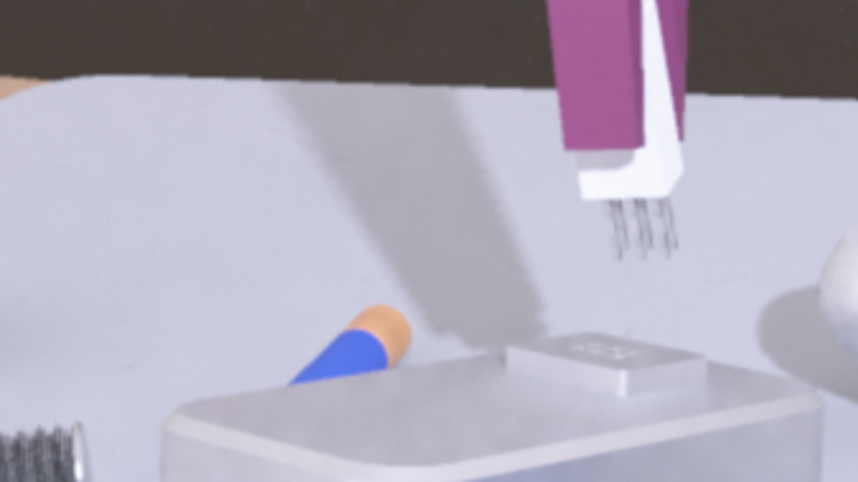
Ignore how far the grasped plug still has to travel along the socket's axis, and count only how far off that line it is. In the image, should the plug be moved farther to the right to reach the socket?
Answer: No
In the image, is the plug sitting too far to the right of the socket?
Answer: Yes
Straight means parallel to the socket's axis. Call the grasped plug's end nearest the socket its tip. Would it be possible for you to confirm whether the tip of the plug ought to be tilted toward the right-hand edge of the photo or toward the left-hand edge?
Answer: It ought to be tilted toward the left-hand edge.
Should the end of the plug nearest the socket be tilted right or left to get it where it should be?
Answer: left
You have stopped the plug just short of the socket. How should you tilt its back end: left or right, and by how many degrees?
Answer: Right, 12°
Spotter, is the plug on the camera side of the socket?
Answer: No
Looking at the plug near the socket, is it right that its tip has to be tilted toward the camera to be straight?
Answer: Yes
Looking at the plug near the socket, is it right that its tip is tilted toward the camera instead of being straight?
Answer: No
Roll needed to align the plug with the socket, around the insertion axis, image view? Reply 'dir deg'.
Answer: cw 23
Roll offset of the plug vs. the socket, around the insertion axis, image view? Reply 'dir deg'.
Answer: ccw 23
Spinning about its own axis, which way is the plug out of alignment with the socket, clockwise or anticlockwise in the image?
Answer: It's out anticlockwise.
